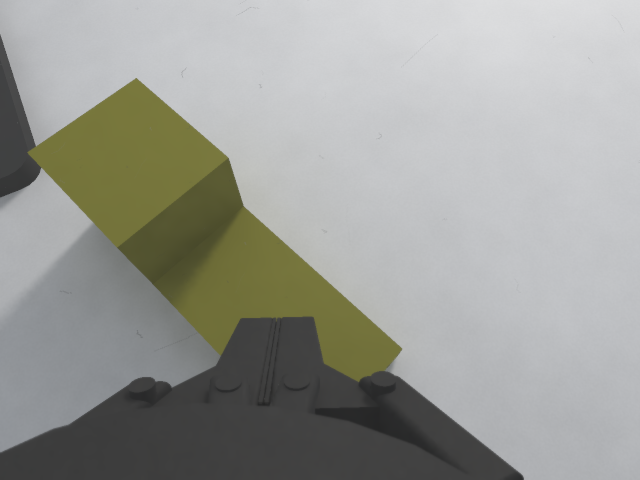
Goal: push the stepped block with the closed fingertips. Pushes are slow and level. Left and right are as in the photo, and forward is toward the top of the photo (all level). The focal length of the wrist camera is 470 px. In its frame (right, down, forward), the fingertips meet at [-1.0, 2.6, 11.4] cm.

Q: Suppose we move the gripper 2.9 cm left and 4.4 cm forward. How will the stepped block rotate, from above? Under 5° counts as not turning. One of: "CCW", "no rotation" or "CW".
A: no rotation

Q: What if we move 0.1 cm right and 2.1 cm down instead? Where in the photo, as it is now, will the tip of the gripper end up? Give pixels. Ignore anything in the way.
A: [288, 364]

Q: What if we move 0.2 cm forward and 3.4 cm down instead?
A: [288, 363]
